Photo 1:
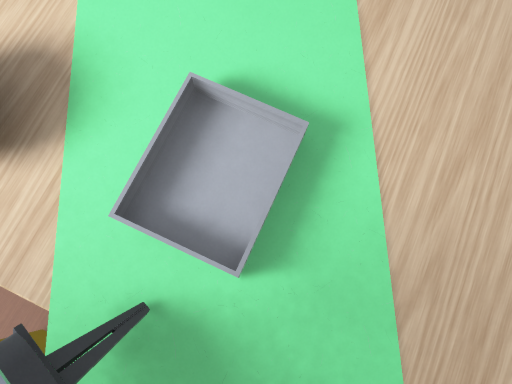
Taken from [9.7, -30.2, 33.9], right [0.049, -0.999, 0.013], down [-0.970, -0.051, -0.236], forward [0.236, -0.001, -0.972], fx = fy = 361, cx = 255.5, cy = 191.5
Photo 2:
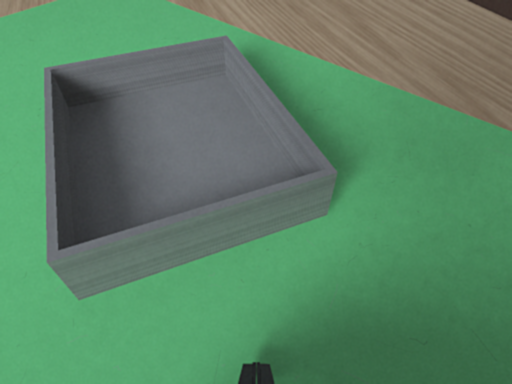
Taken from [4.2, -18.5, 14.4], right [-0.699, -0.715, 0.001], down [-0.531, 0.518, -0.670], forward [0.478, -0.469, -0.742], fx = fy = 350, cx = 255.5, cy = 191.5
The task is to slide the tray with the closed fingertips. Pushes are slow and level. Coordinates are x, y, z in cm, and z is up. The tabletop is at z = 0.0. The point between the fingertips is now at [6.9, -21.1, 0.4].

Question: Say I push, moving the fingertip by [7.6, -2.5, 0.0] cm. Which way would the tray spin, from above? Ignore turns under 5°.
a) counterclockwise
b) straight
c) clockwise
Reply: b
